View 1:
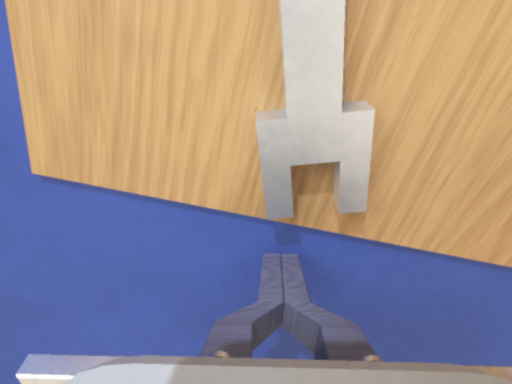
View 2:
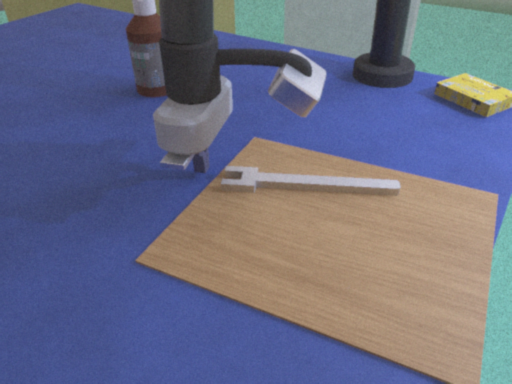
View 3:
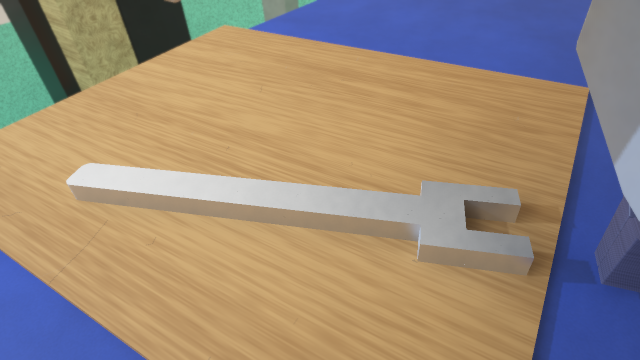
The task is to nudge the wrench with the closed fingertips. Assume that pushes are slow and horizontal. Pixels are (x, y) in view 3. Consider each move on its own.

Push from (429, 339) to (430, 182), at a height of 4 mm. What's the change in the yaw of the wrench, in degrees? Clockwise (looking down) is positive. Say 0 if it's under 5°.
-24

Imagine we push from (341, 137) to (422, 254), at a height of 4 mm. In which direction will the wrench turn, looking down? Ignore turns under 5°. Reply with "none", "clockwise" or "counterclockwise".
clockwise

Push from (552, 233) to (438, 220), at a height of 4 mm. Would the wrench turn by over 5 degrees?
No

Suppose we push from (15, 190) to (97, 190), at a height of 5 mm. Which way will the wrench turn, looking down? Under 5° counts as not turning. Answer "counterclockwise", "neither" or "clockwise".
neither

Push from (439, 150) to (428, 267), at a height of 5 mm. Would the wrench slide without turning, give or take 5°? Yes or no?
No

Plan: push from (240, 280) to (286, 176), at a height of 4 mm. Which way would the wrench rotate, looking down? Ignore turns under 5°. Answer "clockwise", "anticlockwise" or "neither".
clockwise
